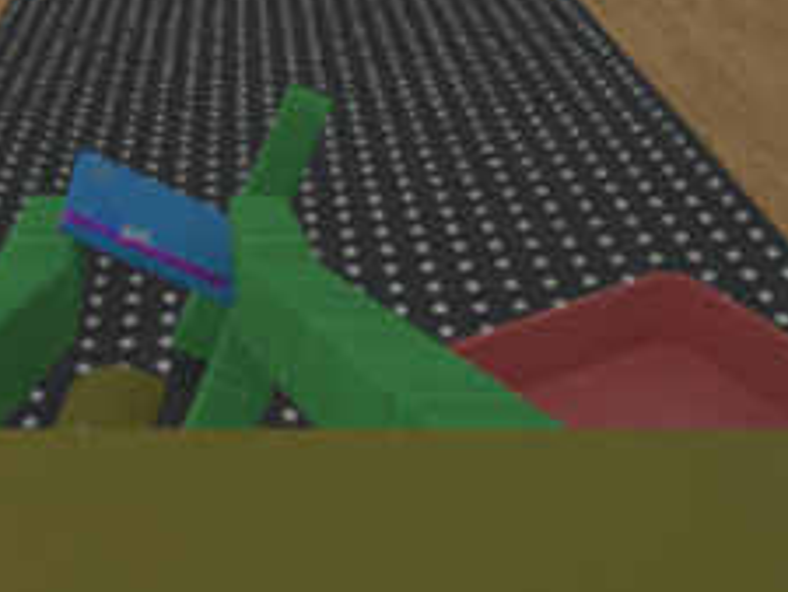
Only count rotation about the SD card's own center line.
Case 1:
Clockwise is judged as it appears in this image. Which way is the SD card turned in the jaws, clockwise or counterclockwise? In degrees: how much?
25° clockwise
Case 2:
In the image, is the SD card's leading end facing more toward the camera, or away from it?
Away
